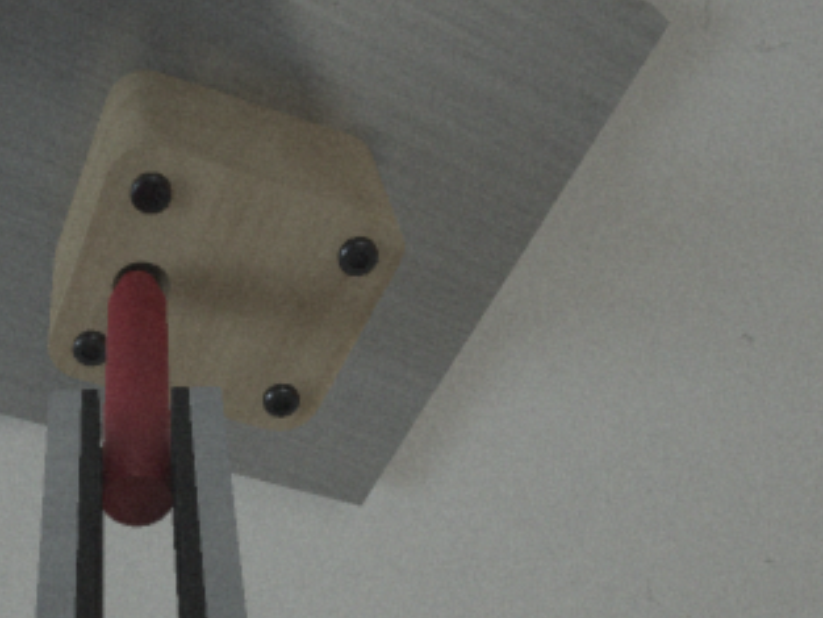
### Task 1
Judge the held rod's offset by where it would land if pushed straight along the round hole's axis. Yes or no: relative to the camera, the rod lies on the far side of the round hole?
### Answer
No
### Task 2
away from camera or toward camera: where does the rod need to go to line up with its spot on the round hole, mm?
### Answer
away from camera, 1.1 mm
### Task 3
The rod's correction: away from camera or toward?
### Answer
Away from the camera.
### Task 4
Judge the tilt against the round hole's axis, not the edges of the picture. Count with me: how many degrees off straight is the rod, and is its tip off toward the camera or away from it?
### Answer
2 degrees, toward the camera.
